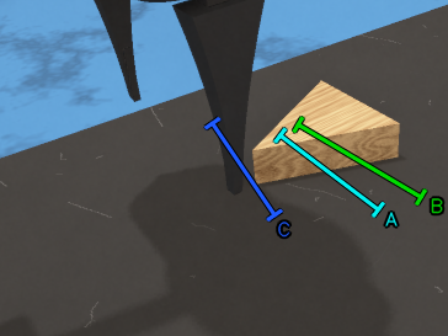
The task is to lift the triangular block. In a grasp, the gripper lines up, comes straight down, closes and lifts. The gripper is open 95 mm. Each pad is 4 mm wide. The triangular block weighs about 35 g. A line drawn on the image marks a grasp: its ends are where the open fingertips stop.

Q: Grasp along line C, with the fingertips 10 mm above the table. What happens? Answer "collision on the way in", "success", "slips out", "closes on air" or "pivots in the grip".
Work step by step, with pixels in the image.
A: Open fingertips: (212, 123) and (274, 215)
Way in: clear.
Between the pads: nothing. They close 3 mm to the side of it.
Answer: closes on air
